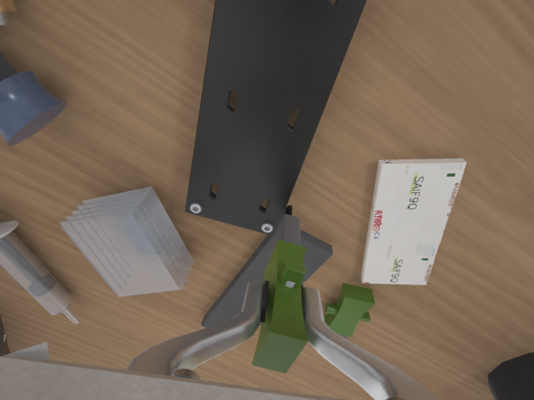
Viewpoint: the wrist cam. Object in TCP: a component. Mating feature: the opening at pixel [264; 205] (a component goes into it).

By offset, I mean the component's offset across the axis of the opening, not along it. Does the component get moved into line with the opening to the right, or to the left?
left
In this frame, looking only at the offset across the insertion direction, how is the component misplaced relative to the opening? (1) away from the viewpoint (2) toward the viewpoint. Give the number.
1
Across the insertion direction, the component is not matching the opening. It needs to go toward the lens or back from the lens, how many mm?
Toward the lens, 1.3 mm.
